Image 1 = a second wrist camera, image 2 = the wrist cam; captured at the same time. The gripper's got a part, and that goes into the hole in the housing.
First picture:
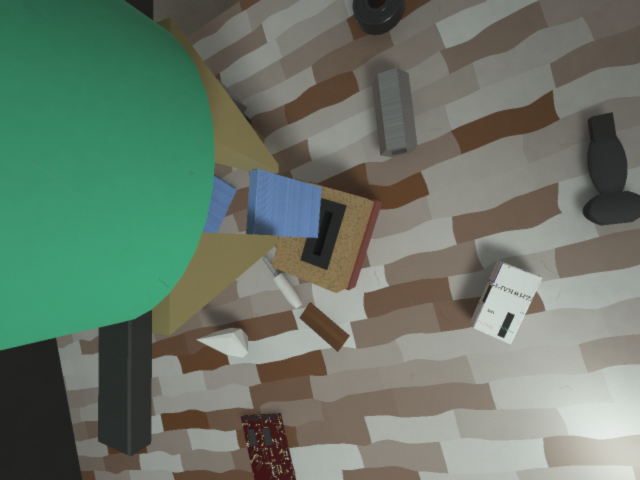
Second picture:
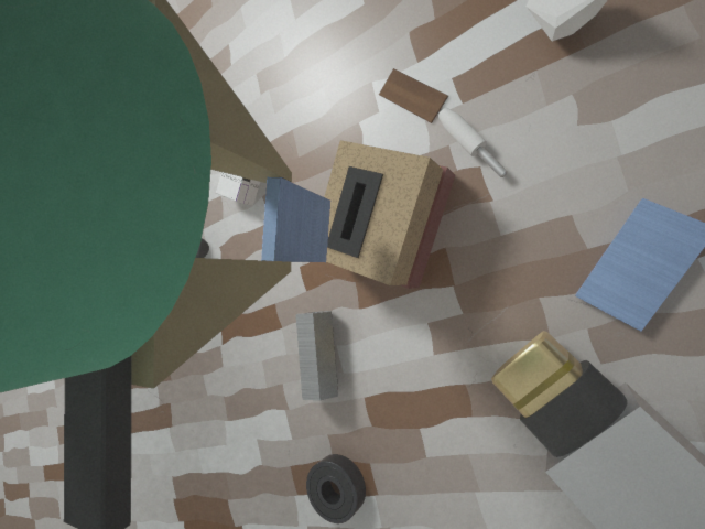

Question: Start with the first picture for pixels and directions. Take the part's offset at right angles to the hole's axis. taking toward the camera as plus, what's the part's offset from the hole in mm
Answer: +3 mm

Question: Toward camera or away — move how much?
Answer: 3 mm away from the camera.

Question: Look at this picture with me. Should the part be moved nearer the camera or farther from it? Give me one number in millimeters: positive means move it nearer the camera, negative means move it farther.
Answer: -3 mm

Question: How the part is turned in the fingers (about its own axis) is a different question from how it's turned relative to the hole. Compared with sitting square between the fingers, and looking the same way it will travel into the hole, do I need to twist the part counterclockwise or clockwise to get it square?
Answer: counterclockwise

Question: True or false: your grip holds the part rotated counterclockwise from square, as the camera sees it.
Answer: False

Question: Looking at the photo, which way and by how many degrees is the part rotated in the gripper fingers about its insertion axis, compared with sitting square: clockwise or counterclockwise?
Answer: clockwise, 5°

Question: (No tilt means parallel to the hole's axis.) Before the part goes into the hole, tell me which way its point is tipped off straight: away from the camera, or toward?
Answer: Toward

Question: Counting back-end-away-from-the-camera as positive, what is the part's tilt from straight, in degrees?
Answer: 11 degrees

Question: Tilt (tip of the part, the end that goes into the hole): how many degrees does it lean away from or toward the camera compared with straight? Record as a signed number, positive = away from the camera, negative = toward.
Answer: -11°

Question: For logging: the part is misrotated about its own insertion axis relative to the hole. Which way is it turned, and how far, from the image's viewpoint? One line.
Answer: counterclockwise 13 degrees

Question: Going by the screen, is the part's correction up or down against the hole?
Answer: The correction is down on the screen.

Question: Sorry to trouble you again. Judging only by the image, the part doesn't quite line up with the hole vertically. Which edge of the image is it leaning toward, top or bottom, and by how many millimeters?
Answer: Top, 11 mm
